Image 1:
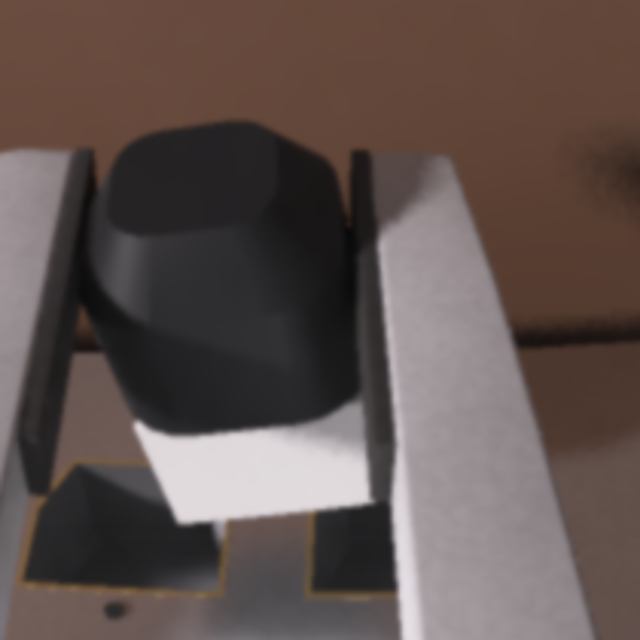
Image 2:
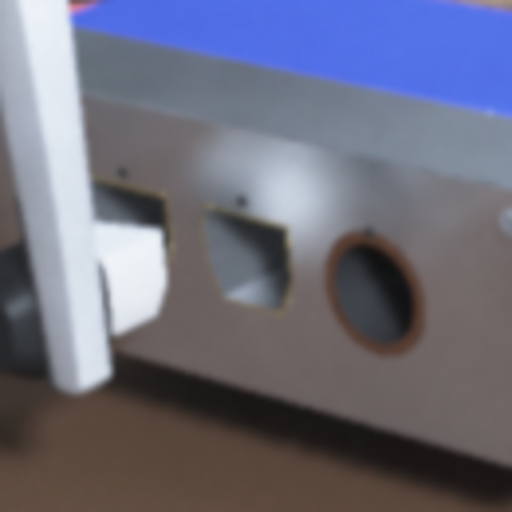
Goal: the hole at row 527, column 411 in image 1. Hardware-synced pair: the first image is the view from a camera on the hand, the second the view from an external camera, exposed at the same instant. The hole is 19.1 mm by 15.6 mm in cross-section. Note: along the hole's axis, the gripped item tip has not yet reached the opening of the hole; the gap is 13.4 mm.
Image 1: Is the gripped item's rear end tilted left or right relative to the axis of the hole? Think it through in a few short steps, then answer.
Leading end at [281, 448]
30 mm back along its center line: [207, 223]
If it were straight, that would be at [255, 205]
The difference has a component of 48.3 px left
At about 13.1 px/mm, that's 48.3 / 13.1 = 3.7 mm
Its rear end leans asin(3.7 / 30) = 7° that way, so its leading end points right
=> left
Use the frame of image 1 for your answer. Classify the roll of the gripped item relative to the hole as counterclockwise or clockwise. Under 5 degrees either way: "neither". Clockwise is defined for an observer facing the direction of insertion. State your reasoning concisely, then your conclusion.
Across its leading end, its midline runs from [183, 458] to [380, 435]
Matched to the hole, that would run from [183, 454] to [381, 440]
So it's rolled about 3° counterclockwise
=> neither
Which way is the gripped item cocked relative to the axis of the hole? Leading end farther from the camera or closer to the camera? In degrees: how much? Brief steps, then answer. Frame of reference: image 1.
If it were straight, the gripped item would be seen about 39° from end-on
It's seen about 37° from end-on
Its rear end leans 39 - 37 = 2° closer to the camera, so its leading end points farther from the camera
=> farther, 2 degrees
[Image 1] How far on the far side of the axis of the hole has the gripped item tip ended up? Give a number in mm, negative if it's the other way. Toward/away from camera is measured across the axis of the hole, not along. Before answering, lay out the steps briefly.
Image 1: leading end at [281, 448], hole at [411, 527]
Image 2: leading end at [122, 267], hole at [129, 229]
Let g be the gap along the axis, d the offset away from image 1's camera, and s the offset to the right in image 1
s ≈ -11.8 mm
In image 1 it looks 7.3 mm out along the axis: 0.57 g + 0.82 d + 0.06 s = 7.3
In image 2 it looks 5.2 mm across the axis (down is positive): 0.92 d - 0.4 s = 5.2
Solving: g = 13.3 mm, d = 0.5 mm
=> 0.5
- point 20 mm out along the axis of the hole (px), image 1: [412, 398]
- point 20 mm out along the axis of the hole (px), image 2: [44, 268]
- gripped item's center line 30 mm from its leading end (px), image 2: [3, 322]
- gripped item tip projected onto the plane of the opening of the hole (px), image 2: [179, 241]
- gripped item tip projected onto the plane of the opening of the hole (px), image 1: [290, 530]
